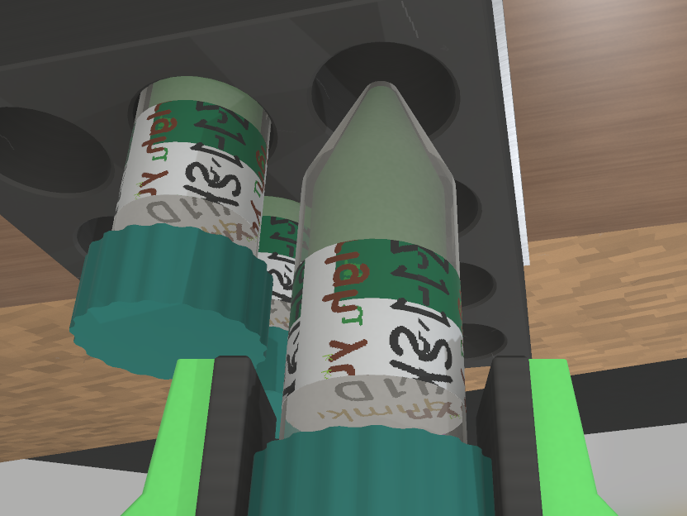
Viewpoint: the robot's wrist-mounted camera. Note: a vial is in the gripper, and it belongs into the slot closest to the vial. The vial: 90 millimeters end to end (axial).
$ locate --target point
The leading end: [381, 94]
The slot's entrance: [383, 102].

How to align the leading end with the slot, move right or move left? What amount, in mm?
right, 0.5 mm
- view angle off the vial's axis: 43°
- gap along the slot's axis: 2.1 mm
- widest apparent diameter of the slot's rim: 145 px
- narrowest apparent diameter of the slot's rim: 104 px
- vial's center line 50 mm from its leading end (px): [376, 317]
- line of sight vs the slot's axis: 46°
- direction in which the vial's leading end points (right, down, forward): [0.01, -0.87, 0.49]
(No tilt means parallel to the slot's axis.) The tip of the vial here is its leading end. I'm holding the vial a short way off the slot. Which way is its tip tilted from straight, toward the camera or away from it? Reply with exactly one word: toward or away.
away
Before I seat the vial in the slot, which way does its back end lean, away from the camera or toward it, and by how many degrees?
Toward the camera, by 3 degrees.
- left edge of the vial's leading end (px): [363, 94]
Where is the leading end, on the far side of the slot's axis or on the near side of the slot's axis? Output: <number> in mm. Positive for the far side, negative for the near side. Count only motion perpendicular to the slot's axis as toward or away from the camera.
-4.3
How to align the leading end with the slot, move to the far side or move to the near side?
far side
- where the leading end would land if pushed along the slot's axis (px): [381, 86]
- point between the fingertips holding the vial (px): [374, 389]
